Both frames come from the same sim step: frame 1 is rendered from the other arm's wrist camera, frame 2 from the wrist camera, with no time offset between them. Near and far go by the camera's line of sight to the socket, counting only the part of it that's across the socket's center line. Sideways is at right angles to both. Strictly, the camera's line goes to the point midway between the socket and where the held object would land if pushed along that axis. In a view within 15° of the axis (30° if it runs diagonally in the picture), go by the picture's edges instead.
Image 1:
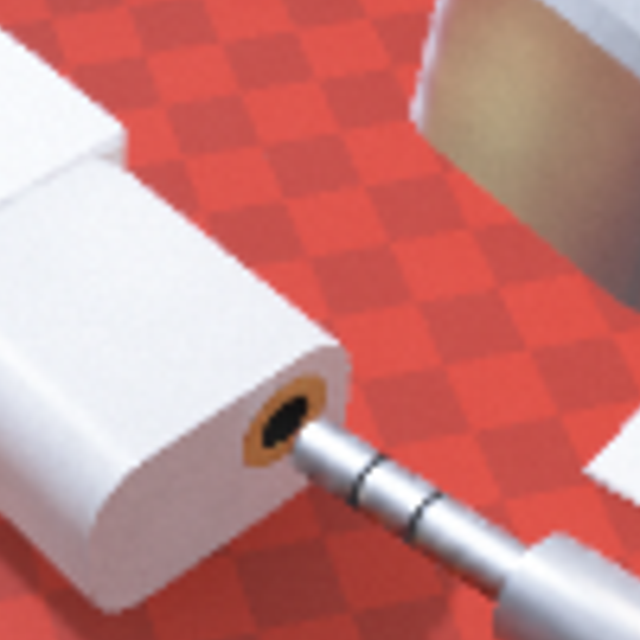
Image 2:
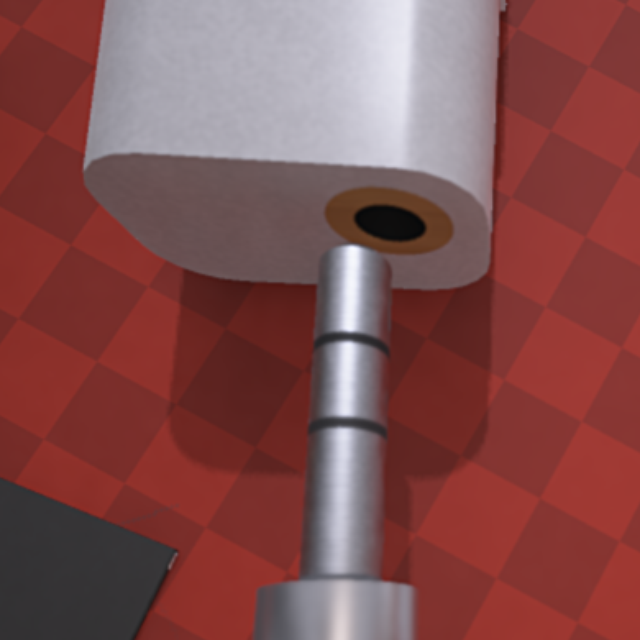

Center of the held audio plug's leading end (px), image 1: (306, 440)
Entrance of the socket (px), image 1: (284, 421)
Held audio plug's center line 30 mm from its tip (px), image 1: (533, 588)
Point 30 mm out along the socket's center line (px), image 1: (490, 596)
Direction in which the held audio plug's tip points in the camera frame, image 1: [-0.68, -0.47, 0.56]
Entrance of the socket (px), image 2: (390, 223)
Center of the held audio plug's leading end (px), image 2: (356, 258)
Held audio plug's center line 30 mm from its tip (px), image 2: (340, 591)
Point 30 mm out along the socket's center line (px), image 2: (371, 533)
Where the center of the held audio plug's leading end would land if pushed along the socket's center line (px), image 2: (360, 202)
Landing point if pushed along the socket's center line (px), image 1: (270, 410)
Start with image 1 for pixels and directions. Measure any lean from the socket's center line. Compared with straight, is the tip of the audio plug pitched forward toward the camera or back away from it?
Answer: The tip is pitched back away from the camera.
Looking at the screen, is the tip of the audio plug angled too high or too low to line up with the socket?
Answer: Too low
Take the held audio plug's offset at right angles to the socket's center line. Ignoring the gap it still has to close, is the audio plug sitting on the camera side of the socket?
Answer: Yes
